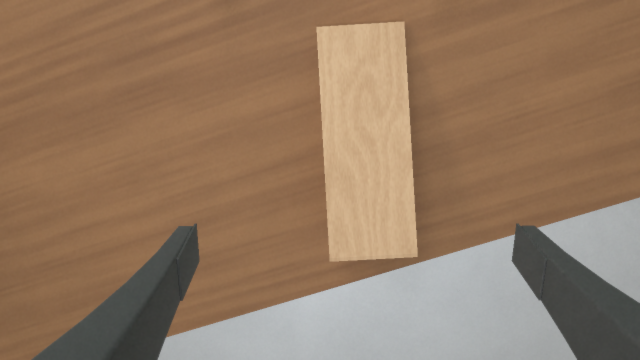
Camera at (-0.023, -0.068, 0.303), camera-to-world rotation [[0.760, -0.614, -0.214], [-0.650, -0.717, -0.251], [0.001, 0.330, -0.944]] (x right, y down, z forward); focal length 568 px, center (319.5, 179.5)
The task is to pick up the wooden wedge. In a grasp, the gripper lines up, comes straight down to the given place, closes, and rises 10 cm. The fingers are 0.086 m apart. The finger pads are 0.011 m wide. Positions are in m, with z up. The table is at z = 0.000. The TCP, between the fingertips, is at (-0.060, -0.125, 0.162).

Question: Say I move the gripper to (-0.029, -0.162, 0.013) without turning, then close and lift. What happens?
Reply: A finger hits the wooden wedge on the way in.

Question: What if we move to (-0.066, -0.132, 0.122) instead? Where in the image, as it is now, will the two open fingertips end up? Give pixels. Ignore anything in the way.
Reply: (222, 216) and (471, 216)

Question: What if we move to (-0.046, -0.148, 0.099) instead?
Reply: (298, 192) and (522, 192)
